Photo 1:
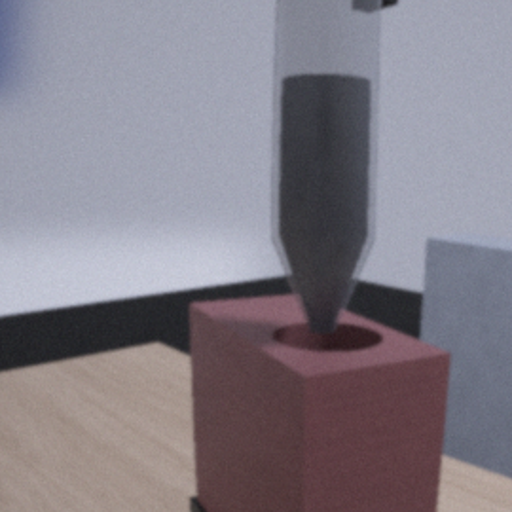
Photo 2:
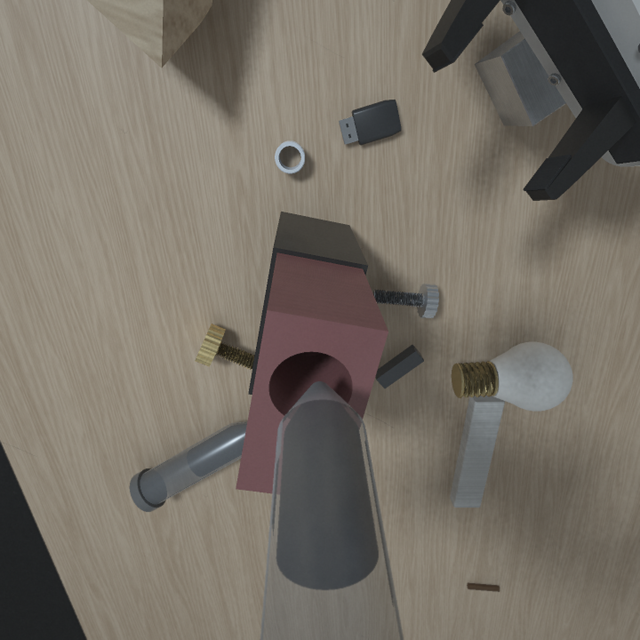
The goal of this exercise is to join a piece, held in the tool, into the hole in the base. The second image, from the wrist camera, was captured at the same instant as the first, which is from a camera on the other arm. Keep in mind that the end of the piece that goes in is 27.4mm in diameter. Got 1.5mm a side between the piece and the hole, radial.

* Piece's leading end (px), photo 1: [322, 330]
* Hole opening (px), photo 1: [327, 335]
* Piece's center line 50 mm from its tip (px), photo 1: [324, 140]
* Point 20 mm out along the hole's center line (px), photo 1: [330, 263]
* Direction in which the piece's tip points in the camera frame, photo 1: [-0.02, 0.99, 0.14]
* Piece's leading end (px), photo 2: [319, 389]
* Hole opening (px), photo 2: [310, 388]
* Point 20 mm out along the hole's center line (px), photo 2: [312, 422]
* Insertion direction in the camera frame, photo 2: [-0.04, -0.40, 0.91]
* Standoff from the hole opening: 2.2 mm
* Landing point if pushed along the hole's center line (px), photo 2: [319, 386]
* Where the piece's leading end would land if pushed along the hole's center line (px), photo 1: [321, 338]
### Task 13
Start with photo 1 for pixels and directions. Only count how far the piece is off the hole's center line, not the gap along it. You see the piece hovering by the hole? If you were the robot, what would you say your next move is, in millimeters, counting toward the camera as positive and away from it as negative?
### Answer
-2.9 mm
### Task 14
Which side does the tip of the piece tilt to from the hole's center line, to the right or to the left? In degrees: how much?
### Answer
Right, 1°
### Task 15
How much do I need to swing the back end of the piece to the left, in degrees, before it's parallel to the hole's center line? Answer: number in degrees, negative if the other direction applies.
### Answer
-1
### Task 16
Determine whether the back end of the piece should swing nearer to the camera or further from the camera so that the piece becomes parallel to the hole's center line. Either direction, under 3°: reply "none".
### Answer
none
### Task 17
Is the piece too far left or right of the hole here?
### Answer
left
